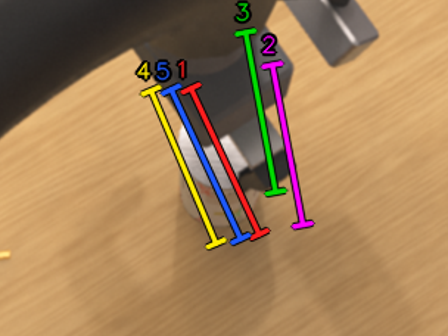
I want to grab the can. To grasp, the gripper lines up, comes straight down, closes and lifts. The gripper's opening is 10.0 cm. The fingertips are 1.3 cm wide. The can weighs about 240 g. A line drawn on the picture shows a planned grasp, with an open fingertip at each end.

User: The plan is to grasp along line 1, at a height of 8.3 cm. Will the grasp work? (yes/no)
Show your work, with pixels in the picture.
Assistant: Open fingertips: (191, 88) and (259, 234)
Way in: clear.
The fingers overlap it by 5.1 cm from their tips.
Width at the pads: 5.2 cm
Once gripped, the pads press on it head-on.
Weight: about 240 g
Center of mass: (221, 167), 0.2 cm horizontally from the middle of where it's gripped
The pads can hold that.
Answer: yes
